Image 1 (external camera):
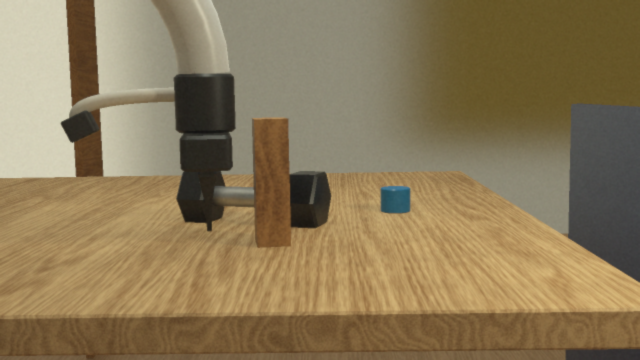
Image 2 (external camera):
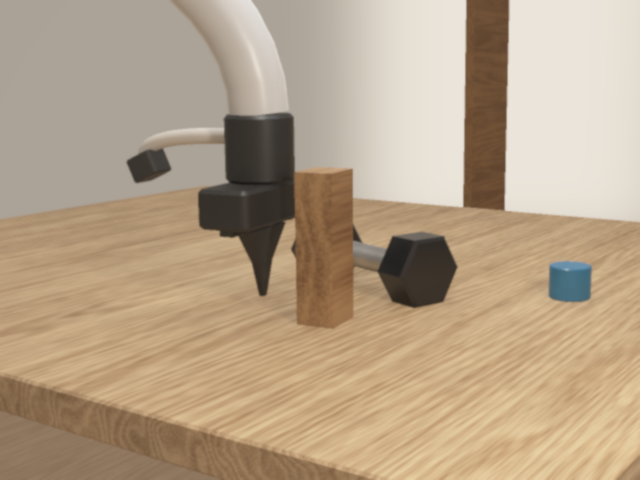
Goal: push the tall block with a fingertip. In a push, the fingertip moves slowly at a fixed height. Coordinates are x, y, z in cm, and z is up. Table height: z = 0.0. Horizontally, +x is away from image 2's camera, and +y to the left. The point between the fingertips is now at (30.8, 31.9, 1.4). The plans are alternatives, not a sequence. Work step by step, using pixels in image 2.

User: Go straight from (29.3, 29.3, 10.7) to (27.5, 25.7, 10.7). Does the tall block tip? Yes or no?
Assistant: Center of mass: (324, 246)
Path: (290, 192) to (333, 194)
The push is 10.7 cm up, and the edge of the base is 1.7 cm past the center of mass.
Tipping takes table friction over about 0.2, and most tables have more.
Answer: Yes

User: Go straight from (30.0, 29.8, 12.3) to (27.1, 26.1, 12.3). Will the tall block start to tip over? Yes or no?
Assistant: Center of mass: (324, 246)
Path: (284, 173) to (328, 176)
The push is 12.3 cm up, and the edge of the base is 1.8 cm past the center of mass.
Tipping takes table friction over about 0.1, and most tables have more.
Answer: Yes

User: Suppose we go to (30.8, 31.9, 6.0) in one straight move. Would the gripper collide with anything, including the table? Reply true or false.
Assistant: Path of the gripper's tip: (263, 295) to (261, 244)
Height above the table: 1.4 cm to 6.0 cm
Nothing is in the way.
Answer: false

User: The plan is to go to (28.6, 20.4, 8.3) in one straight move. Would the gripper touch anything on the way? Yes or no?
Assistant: Path of the gripper's tip: (263, 295) to (396, 220)
Height above the table: 1.4 cm to 8.3 cm
After 2.2 cm, the body of the gripper hits the tall block at (308, 169).
Answer: Yes

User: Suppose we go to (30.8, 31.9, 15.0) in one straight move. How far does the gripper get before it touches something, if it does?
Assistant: Path of the gripper's tip: (263, 295) to (259, 140)
Height above the table: 1.4 cm to 15.0 cm
Nothing is in the way.
Answer: All the way

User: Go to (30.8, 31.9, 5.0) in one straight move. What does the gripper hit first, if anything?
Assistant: Path of the gripper's tip: (263, 295) to (262, 255)
Height above the table: 1.4 cm to 5.0 cm
Nothing is in the way.
Answer: Nothing
